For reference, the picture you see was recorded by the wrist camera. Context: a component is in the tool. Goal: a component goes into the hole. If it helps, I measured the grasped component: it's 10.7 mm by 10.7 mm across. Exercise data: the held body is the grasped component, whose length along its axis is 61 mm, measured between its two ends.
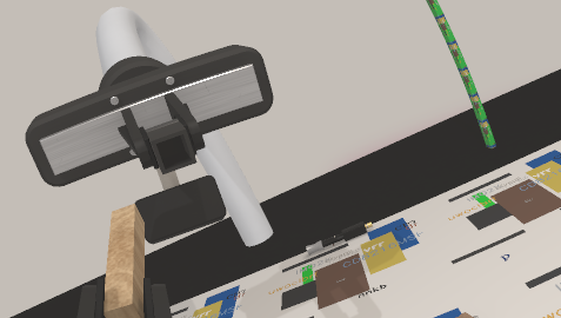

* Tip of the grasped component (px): (128, 217)
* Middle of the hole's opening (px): (174, 152)
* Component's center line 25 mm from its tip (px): (126, 252)
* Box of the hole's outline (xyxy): [155, 134, 192, 169]
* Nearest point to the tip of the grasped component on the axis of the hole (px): (176, 155)
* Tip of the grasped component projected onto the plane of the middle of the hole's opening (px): (127, 212)
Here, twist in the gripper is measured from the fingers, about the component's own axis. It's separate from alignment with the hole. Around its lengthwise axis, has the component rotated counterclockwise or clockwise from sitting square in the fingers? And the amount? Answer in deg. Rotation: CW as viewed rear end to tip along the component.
23° counterclockwise
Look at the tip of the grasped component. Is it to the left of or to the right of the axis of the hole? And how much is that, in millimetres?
28 mm left
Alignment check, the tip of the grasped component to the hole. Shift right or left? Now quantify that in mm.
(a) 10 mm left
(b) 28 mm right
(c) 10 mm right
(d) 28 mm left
b
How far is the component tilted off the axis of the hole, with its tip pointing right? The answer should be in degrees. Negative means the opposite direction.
9
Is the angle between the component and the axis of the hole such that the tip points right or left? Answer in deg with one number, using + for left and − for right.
-9
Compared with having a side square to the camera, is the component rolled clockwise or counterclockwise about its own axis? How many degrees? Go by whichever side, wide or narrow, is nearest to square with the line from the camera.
26° counterclockwise
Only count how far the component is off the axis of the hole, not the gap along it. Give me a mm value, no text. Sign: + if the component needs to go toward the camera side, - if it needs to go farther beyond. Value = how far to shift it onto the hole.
19
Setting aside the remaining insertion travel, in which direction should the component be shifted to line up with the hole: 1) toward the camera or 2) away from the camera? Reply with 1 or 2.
1
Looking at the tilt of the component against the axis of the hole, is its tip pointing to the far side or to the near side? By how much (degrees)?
9° to the near side
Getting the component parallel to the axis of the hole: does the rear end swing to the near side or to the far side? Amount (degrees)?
9° to the near side
